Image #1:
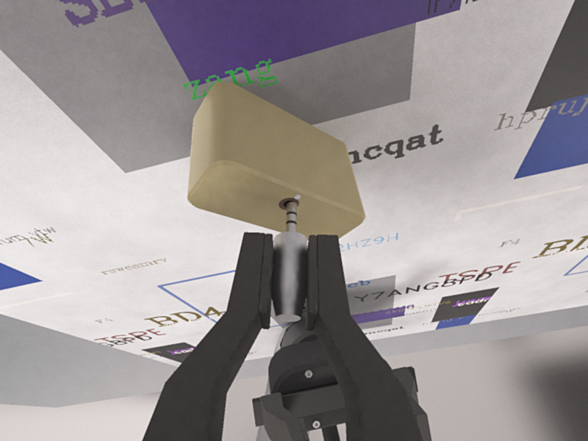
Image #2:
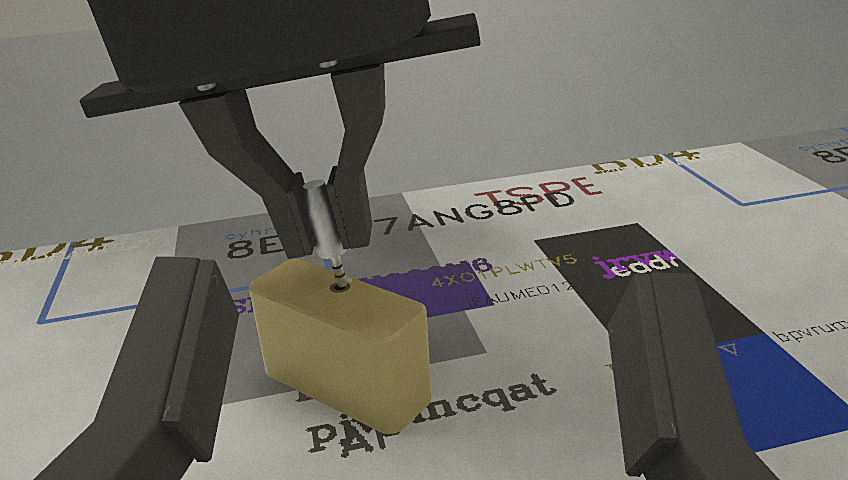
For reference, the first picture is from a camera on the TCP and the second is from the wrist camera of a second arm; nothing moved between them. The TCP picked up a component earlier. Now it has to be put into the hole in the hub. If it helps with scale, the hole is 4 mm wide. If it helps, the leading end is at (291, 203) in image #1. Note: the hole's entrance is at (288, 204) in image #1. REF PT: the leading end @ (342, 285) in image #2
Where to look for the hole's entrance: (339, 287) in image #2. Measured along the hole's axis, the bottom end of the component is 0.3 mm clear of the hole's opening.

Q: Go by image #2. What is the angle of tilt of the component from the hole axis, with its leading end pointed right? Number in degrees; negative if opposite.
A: +7.5
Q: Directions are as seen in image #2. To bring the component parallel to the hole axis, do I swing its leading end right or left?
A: Left
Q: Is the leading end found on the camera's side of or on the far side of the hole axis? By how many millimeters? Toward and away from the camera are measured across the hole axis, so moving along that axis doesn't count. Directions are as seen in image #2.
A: Far side, 0.2 mm
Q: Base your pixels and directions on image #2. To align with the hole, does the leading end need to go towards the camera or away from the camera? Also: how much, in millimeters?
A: Towards, 0.2 mm
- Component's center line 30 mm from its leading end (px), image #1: (289, 288)
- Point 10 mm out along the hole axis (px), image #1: (292, 229)
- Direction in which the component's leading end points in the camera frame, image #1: [0.03, -0.84, 0.55]
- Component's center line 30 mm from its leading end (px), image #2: (320, 207)
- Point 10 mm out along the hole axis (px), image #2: (336, 261)
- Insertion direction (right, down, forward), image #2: [0.05, 0.88, 0.47]
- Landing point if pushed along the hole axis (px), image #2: (342, 286)
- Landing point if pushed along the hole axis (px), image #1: (291, 203)
